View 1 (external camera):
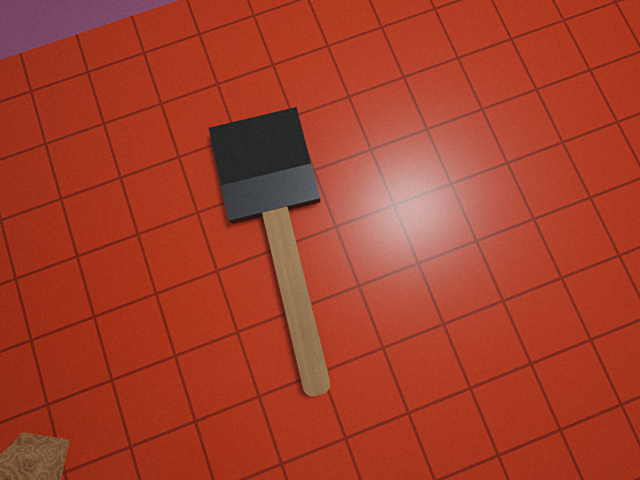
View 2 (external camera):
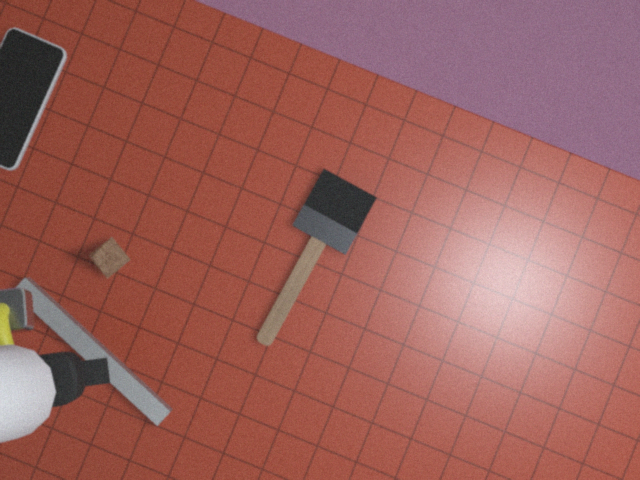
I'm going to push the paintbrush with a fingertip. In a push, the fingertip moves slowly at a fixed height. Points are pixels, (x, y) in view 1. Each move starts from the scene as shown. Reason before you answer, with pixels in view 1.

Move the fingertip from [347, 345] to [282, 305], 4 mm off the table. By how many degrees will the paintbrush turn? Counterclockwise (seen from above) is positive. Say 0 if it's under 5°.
Center of mass: [275, 211]
Looking along the push, its line passes 55 mm left of the center of mass.
Pushing on the left turns it clockwise.
Answer: -16

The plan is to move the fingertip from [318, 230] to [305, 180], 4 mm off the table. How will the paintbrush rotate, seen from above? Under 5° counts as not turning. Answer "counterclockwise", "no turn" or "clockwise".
Center of mass: [275, 211]
Looking along the push, its line passes 27 mm right of the center of mass.
Pushing on the right turns it counterclockwise.
Answer: counterclockwise

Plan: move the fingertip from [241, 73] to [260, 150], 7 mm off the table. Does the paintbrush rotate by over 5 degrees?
Center of mass: [275, 211]
Looking along the push, its line passes 1 mm right of the center of mass.
That leaves almost no lever to turn it.
Answer: No.

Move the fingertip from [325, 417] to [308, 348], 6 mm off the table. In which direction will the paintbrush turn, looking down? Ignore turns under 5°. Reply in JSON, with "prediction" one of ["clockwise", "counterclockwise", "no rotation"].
Center of mass: [275, 211]
The line of the push goes through the center of mass.
That leaves almost no lever to turn it.
Answer: {"prediction": "no rotation"}

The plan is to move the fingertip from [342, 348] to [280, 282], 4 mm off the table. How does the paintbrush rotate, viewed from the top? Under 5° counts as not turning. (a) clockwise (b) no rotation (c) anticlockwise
Center of mass: [275, 211]
Looking along the push, its line passes 32 mm left of the center of mass.
Pushing on the left turns it clockwise.
Answer: a
